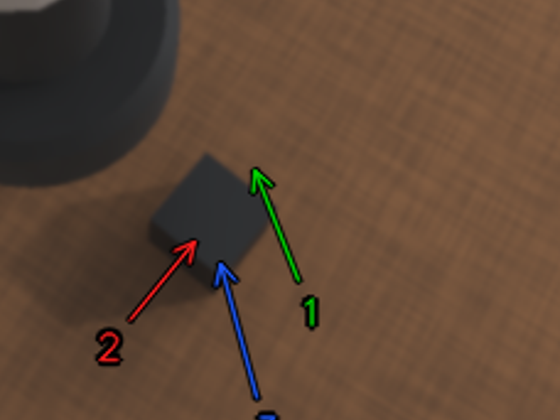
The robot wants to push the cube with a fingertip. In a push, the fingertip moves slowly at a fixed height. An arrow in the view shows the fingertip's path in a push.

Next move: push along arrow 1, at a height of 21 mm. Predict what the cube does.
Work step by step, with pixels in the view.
The push goes from (298, 280) to (255, 170).
In the view, it goes mostly up.
The center of mass is at (210, 224). Projected to the push's height, it's at (211, 220).
The push's line passes right of the center of mass.
Pushing up, right of the center of mass, turns it counterclockwise.
Answer: It slides, and turns counterclockwise by about 45° (seen from above).
